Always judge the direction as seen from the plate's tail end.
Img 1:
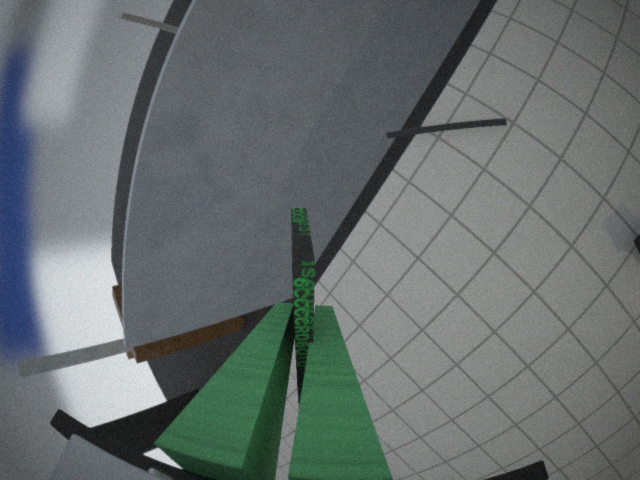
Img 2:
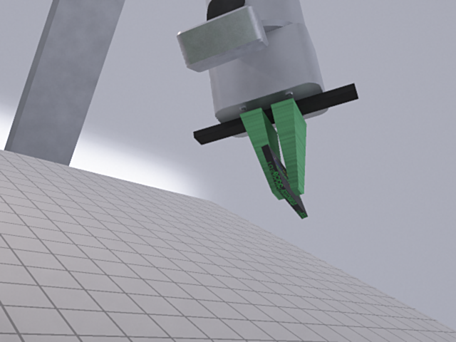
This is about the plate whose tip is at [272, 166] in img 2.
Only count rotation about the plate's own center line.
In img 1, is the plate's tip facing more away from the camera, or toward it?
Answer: toward

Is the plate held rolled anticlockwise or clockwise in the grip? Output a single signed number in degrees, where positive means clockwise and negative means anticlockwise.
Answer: 9

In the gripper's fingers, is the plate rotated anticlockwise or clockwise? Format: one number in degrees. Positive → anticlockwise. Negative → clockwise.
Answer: -9
